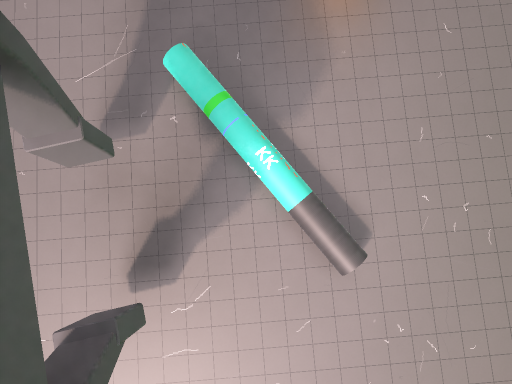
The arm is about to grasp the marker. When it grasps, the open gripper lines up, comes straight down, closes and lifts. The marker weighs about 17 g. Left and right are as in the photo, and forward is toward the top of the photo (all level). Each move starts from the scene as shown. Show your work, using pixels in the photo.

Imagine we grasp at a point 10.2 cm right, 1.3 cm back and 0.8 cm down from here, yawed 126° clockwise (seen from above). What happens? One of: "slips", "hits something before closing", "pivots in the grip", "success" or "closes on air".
Open fingertips: [256, 233] and [389, 288]
Their height above the table: 1.1 cm
Way in: clear.
The fingers overlap it by 0.5 cm from their tips.
They meet a corner or a slope.
That's too steep for friction to hold.
Answer: slips

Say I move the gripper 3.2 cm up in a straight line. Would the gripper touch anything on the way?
Path of the gripper's tip: [103, 233] to [66, 232]
Height above the table: 1.9 cm to 5.1 cm
Nothing is in the way.
Answer: No.

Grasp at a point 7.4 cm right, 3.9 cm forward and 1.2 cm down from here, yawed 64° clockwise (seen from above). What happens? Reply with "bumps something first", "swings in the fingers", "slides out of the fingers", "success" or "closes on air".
Open fingertips: [210, 197] and [314, 115]
Their height above the table: 0.7 cm
Way in: clear.
The fingers overlap it by 0.9 cm from their tips.
Width at the pads: 1.5 cm
Once gripped, the pads press on it head-on.
Weight: about 17 g
Center of mass: [261, 156], 0.0 cm horizontally from the middle of where it's gripped
The pads can hold that.
Answer: success

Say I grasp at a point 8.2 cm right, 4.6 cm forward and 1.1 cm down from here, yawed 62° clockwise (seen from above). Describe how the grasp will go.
Open fingertips: [228, 185] and [329, 100]
Their height above the table: 0.8 cm
Way in: clear.
The fingers overlap it by 0.8 cm from their tips.
Width at the pads: 1.5 cm
Once gripped, the pads press on it about 5° from head-on.
Weight: about 17 g
Center of mass: [261, 156], 0.0 cm horizontally from the middle of where it's gripped
The pads can hold that.
Answer: It's held firmly, and lifts cleanly.

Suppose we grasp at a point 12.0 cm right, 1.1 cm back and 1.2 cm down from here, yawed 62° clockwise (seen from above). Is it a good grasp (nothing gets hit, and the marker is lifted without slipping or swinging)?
Open fingertips: [305, 303] and [407, 211]
Their height above the table: 0.7 cm
Way in: clear.
The fingers overlap it by 0.9 cm from their tips.
Width at the pads: 1.5 cm
Once gripped, the pads press on it head-on.
Weight: about 17 g
Center of mass: [261, 156], 6.5 cm horizontally from the middle of where it's gripped
The pads can hold that.
Answer: Yes.

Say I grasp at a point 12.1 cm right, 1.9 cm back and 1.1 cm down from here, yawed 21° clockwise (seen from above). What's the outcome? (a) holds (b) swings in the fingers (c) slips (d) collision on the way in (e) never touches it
Open fingertips: [355, 346] and [367, 204]
Their height above the table: 0.8 cm
Way in: clear.
The fingers overlap it by 0.9 cm from their tips.
They meet a corner or a slope.
That's too steep for friction to hold.
Answer: c
